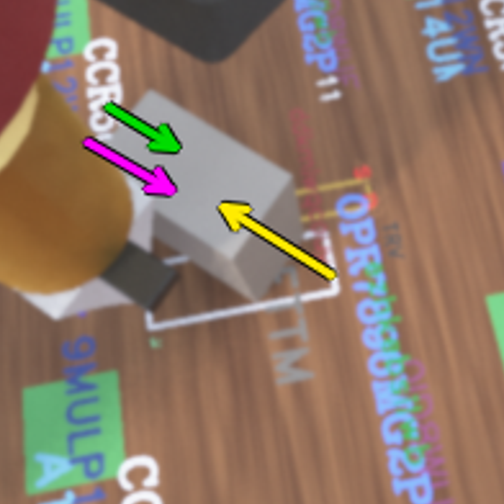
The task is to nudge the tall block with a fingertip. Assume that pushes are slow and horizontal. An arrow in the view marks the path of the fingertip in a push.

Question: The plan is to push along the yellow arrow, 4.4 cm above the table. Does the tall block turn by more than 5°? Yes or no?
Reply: No
